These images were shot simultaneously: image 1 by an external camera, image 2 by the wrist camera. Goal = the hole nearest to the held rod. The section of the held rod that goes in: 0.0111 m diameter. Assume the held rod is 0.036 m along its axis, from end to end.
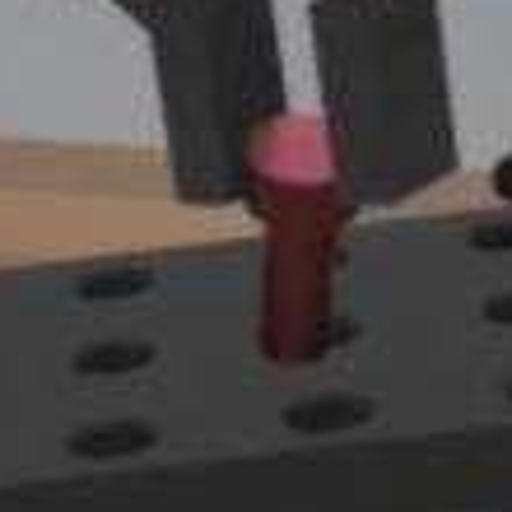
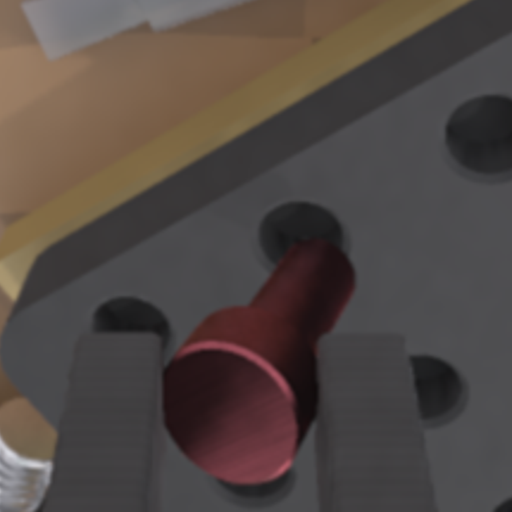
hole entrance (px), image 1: (329, 412)
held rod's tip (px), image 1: (293, 344)
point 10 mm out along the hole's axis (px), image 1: (323, 352)
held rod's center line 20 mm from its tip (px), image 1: (300, 236)
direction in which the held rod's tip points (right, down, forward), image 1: [-0.01, 0.67, 0.74]
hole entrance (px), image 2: (300, 241)
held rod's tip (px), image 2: (319, 274)
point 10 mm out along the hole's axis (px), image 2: (297, 282)
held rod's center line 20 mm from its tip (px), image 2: (272, 345)
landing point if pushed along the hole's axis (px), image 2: (321, 225)
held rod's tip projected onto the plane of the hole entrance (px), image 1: (300, 417)

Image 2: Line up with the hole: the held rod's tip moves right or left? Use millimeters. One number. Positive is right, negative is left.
-3

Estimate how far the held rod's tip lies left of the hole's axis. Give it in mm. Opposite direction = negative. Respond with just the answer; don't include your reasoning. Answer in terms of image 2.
-3

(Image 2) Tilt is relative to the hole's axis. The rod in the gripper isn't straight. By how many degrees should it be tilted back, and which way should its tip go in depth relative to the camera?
8°, tip toward the camera

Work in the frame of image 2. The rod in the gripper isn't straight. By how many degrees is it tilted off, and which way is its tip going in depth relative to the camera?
8°, tip away from the camera

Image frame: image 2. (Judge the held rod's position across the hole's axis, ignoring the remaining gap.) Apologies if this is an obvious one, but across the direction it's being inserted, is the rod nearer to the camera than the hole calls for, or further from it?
nearer

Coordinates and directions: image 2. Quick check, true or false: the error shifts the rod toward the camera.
True
